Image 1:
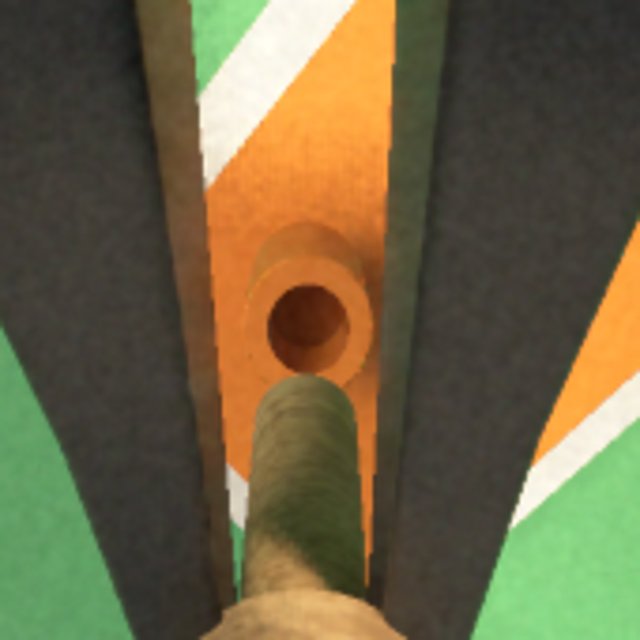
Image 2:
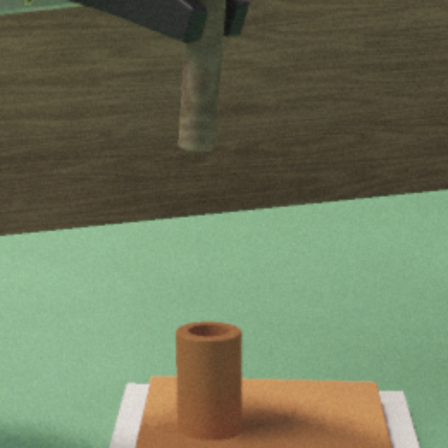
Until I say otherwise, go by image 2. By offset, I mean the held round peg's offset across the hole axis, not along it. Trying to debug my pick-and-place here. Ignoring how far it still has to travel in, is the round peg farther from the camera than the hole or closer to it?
Farther
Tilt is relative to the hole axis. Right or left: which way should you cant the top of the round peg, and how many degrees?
Left, 4 degrees
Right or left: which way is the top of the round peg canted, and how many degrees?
Right, 4 degrees
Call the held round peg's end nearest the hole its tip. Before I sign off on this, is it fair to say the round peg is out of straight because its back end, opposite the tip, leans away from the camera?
No
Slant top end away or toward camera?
away
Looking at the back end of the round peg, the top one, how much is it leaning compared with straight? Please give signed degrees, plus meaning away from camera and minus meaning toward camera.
-6°
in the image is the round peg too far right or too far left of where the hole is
too far left
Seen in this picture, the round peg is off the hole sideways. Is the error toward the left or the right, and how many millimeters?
Toward the left, 3.0 mm
